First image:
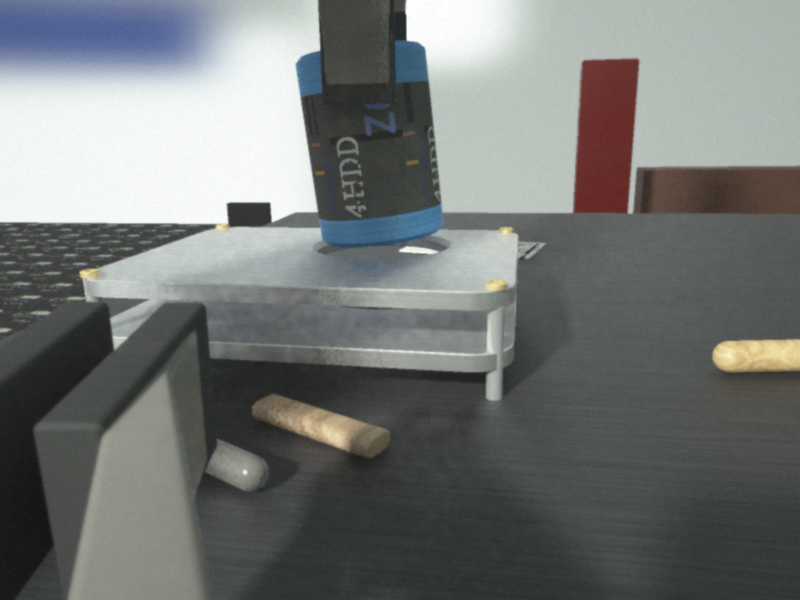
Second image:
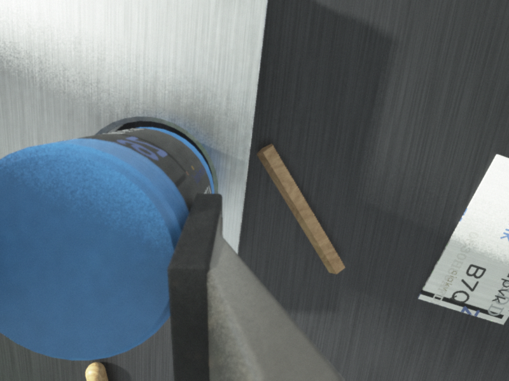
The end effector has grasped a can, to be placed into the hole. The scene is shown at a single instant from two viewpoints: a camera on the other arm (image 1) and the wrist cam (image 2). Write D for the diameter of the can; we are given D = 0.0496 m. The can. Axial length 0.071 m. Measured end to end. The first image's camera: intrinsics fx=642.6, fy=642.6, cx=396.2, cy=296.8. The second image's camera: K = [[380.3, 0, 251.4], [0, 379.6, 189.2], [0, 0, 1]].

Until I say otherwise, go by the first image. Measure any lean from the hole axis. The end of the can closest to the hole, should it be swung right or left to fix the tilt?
It should be swung left.
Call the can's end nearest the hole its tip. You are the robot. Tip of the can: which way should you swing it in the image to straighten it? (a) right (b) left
b
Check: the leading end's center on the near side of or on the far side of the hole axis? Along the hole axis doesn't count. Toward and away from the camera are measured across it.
far side
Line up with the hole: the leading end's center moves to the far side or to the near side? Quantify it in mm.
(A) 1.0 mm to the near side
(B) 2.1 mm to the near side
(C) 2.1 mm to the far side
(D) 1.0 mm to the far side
B
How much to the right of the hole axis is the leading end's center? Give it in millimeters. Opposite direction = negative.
0.6
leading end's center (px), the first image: (383, 235)
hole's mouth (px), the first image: (382, 244)
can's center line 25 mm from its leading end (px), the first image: (375, 173)
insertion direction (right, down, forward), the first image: [0.02, 0.96, 0.26]
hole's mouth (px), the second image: (147, 187)
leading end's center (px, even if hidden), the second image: (151, 190)
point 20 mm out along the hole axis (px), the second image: (133, 204)
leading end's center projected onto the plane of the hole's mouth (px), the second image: (153, 188)
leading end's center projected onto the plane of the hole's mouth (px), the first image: (383, 243)
